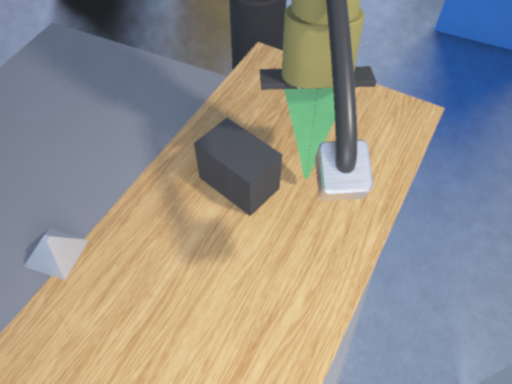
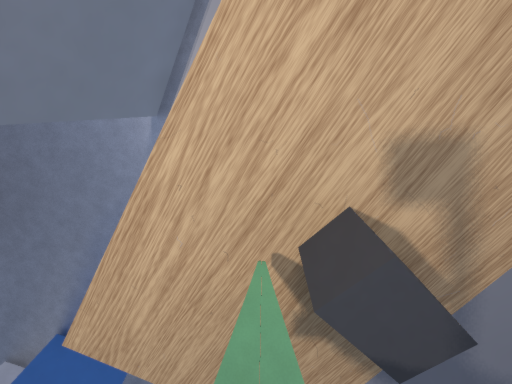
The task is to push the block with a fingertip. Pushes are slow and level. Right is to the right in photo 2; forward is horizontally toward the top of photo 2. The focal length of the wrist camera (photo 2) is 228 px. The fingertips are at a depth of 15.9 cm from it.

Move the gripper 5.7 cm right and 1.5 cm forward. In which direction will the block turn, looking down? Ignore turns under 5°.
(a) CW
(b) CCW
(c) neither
a

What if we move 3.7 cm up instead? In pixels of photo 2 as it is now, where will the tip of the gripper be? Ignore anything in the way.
[260, 309]

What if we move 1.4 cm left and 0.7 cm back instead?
[241, 274]
